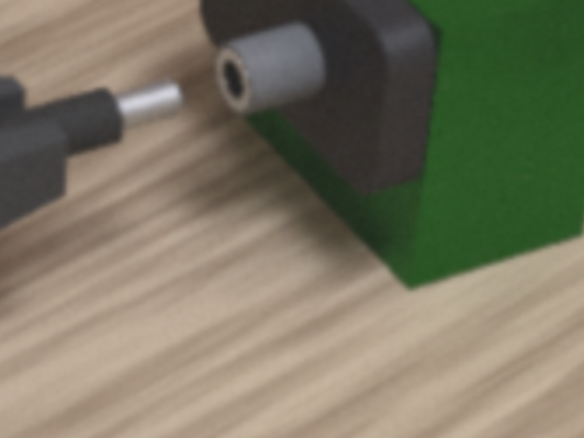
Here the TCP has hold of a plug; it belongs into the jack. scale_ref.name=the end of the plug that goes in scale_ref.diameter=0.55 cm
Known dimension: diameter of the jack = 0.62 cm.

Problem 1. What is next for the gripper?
Shift the plug 0.2 cm to the far side. Then slide it straight in.
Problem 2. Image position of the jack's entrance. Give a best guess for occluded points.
[233, 79]
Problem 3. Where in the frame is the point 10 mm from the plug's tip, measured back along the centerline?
[115, 113]
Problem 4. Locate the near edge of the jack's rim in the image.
[242, 76]
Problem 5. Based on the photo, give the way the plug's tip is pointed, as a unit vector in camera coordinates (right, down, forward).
[0.93, -0.26, 0.28]
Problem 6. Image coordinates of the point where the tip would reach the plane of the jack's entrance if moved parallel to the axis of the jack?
[239, 77]
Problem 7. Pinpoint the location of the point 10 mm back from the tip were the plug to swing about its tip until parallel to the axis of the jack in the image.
[115, 113]
